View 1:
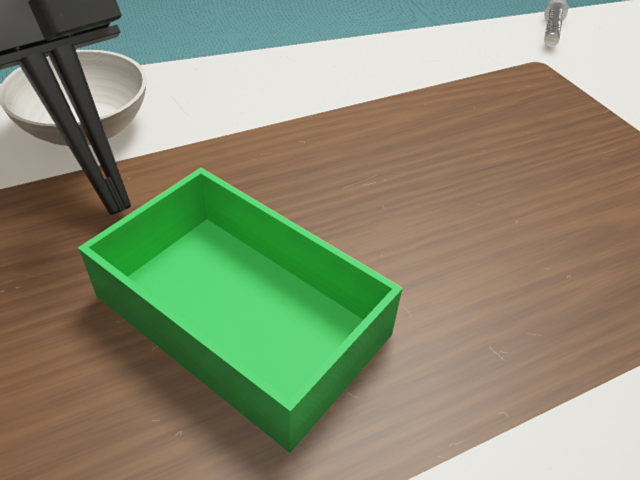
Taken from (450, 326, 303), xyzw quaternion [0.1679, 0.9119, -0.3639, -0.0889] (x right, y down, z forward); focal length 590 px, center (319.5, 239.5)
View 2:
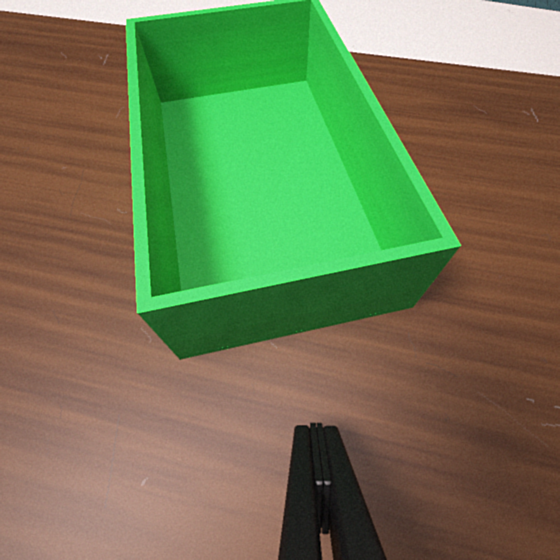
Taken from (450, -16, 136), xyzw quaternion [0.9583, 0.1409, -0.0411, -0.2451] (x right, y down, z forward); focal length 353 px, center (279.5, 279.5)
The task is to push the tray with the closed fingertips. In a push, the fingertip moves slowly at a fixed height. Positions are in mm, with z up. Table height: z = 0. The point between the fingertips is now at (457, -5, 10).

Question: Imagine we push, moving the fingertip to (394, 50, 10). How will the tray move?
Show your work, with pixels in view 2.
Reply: The push goes from (315, 444) to (201, 257).
In view 2, it goes mostly up.
The center of mass is at (258, 162). Projected to the push's height, it's at (259, 172).
The push's line passes left of the center of mass.
Pushing up, left of the center of mass, turns it clockwise.
Answer: It slides, and turns clockwise by about 15° (seen from above).
